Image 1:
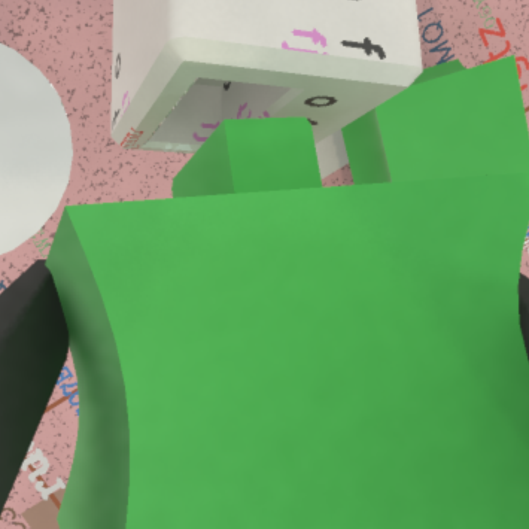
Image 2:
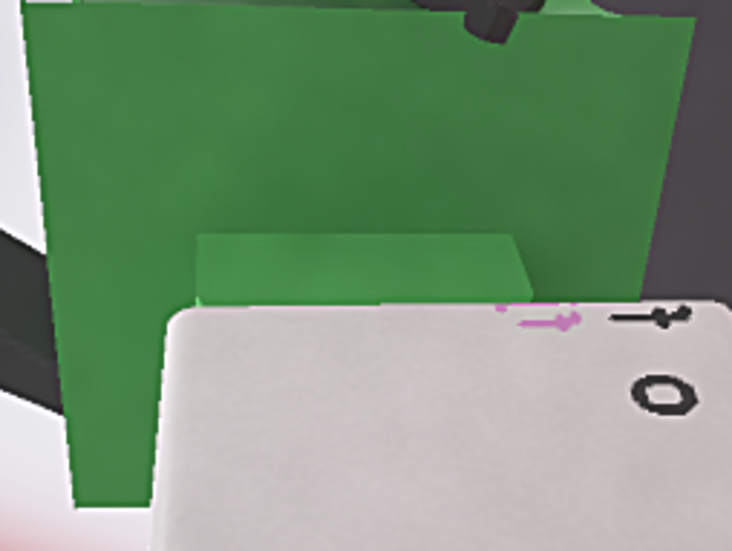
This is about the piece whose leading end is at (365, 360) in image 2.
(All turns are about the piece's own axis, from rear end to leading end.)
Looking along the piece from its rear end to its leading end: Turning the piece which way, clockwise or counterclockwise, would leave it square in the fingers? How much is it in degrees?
Counterclockwise, 16.8°
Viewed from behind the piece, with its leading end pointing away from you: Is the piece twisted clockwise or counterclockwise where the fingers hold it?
Clockwise
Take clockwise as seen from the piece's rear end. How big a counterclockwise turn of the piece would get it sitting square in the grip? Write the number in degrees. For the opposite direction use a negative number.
16.8
